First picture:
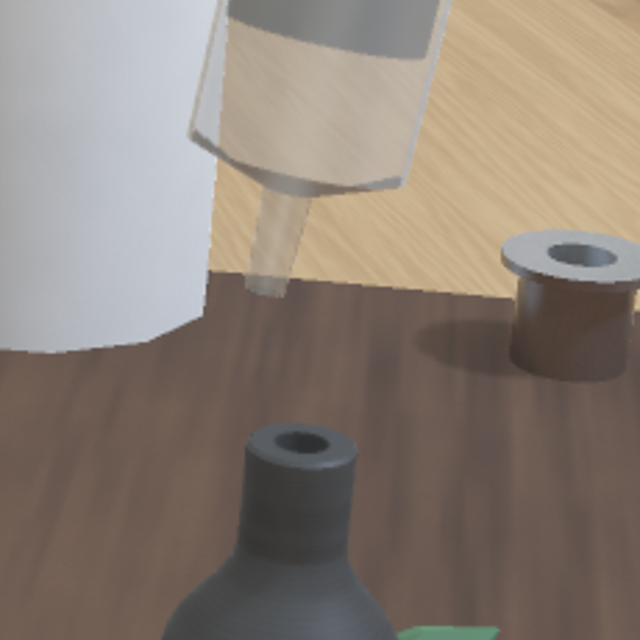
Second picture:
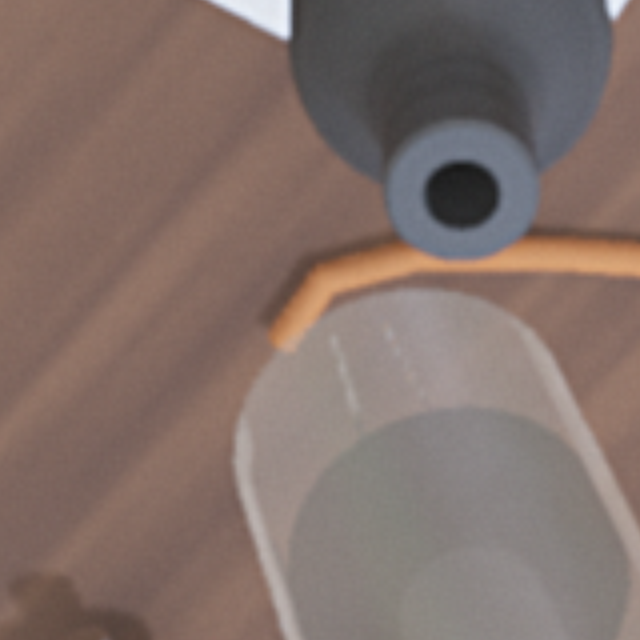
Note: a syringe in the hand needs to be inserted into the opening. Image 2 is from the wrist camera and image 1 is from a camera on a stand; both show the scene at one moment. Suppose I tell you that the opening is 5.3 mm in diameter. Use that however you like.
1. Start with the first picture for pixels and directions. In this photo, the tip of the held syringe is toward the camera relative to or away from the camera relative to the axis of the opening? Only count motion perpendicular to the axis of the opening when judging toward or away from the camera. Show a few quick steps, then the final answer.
The first picture: tip at [264, 291], opening at [302, 442]
The second picture: tip at [361, 338], opening at [461, 195]
Let g be the gap along the axis, d the offset away from the first picture's camera, and s the offset to the right in the first picture
s ≈ -4.8 mm
In the first picture it looks 13.4 mm out along the axis: 0.93 g + 0.38 d = 13.4
In the second picture it looks 8.2 mm out along the axis: 0.47 g - 0.65 d + 0.59 s = 8.2
Solving: g = 16.5 mm, d = -5.1 mm
So: toward

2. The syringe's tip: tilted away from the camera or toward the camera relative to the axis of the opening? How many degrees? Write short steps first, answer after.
If it were straight, the syringe would be seen about 71° from end-on
It's seen about 79° from end-on
Its back end leans 79 - 71 = 8° away from the camera, so its tip points toward the camera
So: toward, 8°

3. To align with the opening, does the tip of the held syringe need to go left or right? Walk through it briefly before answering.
Tip at [264, 291], opening at [302, 442]
Gap along the axis ≈ 16.5 mm
Pushed straight in, it lands at [249, 458]
Its miss has a component of 50.8 px left
Scale that way ≈ 10.7 px/mm
Offset = 50.8 / 10.7 = 4.7 mm
So: right
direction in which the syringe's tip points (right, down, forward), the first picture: [-0.20, 0.93, 0.30]
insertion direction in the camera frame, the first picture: [-0.04, 0.91, 0.41]
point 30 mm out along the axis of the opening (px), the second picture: [479, 443]
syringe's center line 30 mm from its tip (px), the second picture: [473, 612]
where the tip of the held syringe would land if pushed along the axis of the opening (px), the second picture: [359, 209]

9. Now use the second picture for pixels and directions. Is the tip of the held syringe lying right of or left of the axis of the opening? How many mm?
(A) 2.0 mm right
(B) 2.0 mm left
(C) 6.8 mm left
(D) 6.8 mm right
C

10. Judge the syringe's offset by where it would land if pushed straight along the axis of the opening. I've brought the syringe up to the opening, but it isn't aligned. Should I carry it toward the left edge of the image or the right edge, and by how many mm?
The right edge, 6.8 mm
